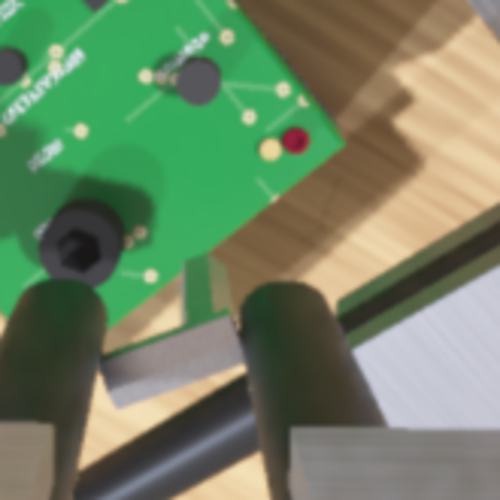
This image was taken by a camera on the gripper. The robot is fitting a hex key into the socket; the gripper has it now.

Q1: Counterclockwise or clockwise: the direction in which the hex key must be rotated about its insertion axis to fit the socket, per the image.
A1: counterclockwise
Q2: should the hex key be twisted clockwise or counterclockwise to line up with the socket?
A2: counterclockwise
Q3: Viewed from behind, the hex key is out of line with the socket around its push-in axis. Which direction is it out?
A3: Clockwise
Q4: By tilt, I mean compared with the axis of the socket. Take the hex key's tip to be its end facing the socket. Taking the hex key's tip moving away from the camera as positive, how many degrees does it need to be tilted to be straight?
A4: -3.5°
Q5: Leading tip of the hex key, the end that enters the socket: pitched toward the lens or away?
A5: Away
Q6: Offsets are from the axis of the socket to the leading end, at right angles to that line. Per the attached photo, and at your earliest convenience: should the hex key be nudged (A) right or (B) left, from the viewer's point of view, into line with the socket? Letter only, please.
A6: B
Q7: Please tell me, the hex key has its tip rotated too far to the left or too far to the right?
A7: Too far to the left.
